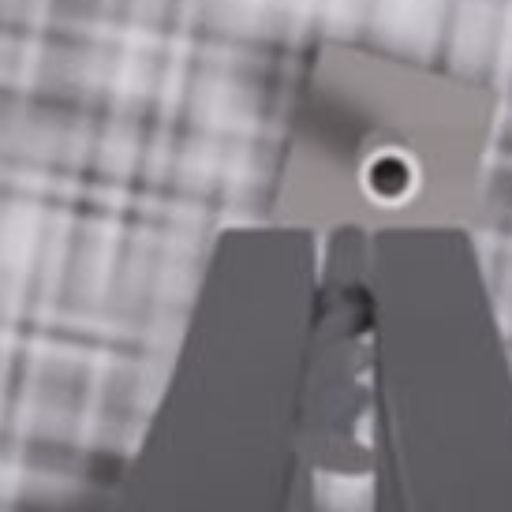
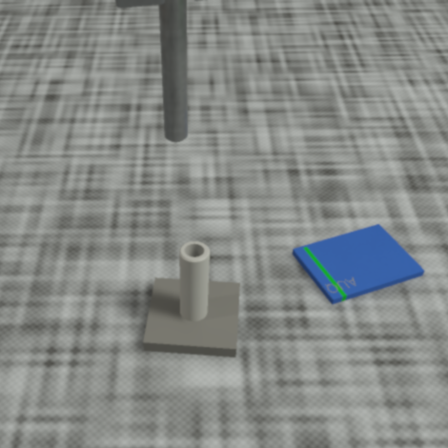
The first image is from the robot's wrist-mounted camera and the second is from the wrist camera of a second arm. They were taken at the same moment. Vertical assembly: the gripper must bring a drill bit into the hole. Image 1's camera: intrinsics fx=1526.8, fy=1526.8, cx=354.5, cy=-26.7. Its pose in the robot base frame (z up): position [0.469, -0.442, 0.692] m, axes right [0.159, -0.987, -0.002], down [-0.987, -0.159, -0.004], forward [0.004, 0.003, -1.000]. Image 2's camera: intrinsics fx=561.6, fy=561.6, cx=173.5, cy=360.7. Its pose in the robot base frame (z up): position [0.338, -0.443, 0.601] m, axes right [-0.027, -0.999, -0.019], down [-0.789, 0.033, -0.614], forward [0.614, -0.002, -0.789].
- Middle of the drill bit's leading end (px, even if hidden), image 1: (348, 247)
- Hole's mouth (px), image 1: (389, 176)
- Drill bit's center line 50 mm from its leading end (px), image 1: (340, 363)
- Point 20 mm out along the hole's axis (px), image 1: (393, 200)
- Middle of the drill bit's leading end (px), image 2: (176, 137)
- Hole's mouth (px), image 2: (194, 250)
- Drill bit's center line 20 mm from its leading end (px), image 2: (173, 28)
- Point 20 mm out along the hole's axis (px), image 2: (195, 181)
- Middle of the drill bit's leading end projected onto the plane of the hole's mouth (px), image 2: (178, 260)
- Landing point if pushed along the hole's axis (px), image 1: (350, 200)
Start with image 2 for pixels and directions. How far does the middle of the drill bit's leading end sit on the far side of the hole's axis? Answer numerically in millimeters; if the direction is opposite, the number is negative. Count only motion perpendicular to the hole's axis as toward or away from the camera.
-3.7
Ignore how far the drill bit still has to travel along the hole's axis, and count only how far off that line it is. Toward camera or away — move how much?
3.7 mm away from the camera.
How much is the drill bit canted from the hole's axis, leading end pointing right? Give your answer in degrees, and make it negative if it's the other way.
0
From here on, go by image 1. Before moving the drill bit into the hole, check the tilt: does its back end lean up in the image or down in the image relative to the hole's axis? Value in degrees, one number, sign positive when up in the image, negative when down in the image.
+1
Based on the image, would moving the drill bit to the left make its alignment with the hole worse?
Yes
